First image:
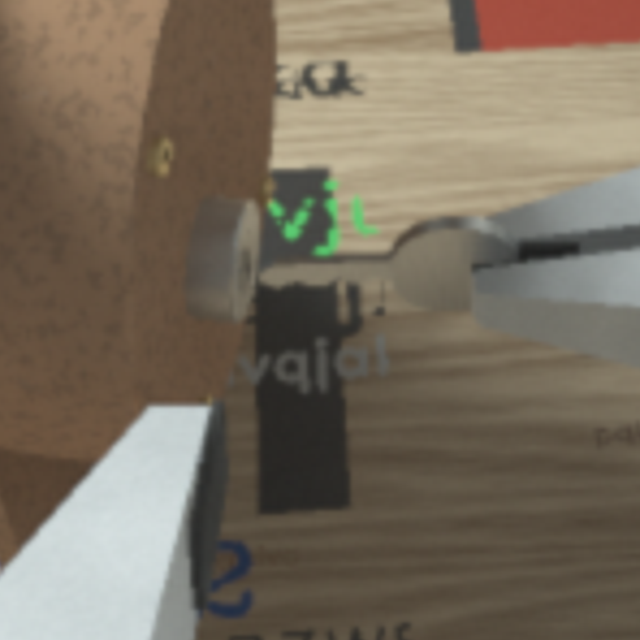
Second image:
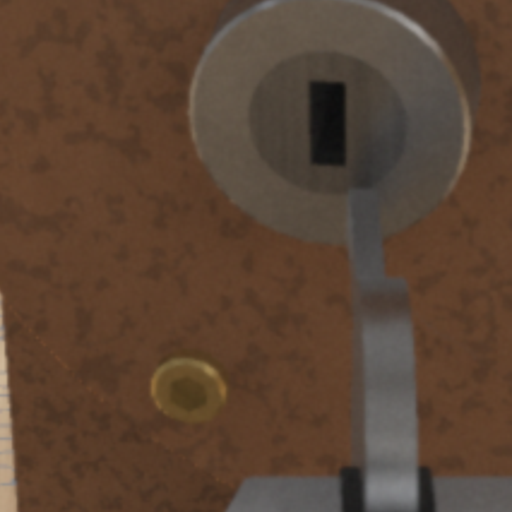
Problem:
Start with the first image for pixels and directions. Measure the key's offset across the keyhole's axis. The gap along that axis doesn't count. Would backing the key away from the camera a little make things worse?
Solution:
Yes
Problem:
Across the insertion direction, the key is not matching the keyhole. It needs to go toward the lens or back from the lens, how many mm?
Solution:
Toward the lens, 7.0 mm.
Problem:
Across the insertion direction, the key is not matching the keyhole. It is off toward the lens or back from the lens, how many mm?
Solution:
Back from the lens, 7.0 mm.
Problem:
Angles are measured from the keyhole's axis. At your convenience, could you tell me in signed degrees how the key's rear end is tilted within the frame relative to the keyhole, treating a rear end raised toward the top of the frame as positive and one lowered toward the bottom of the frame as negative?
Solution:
+9°
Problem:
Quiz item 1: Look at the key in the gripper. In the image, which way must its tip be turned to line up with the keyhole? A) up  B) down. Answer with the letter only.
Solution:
A
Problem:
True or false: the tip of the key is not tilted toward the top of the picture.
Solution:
True
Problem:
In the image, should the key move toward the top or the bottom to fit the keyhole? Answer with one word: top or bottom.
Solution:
top
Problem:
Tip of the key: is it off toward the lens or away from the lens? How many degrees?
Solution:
Toward the lens, 5°
